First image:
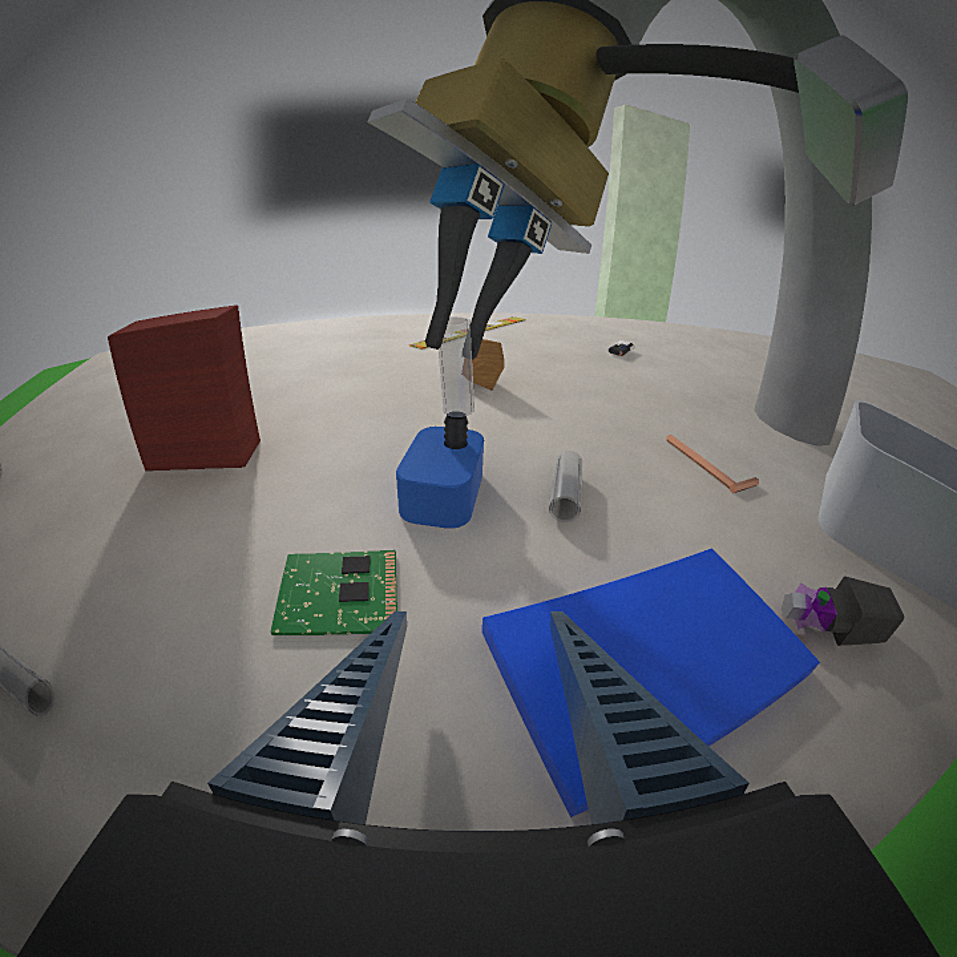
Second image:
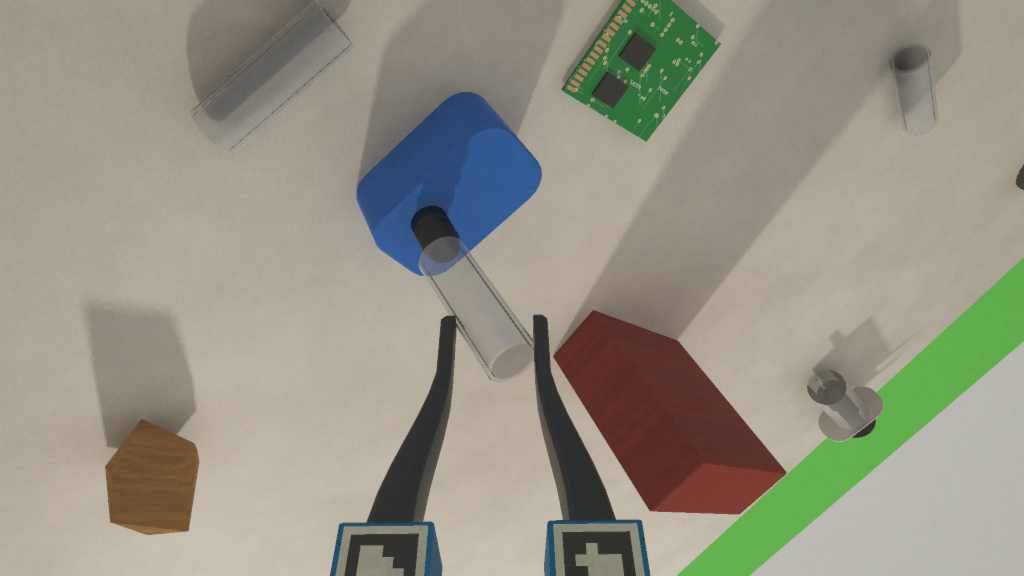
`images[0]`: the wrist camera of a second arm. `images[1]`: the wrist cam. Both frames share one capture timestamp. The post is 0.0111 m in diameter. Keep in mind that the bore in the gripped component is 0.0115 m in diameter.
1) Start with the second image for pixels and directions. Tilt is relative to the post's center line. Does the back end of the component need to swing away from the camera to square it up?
No

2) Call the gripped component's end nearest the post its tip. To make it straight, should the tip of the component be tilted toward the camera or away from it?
The tip should be tilted 3.4° away from the camera.

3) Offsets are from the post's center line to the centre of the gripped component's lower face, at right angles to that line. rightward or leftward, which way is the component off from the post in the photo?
leftward

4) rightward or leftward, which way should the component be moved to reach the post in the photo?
rightward

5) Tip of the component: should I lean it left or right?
Right.

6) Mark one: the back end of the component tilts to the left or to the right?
right

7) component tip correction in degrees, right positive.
4.0
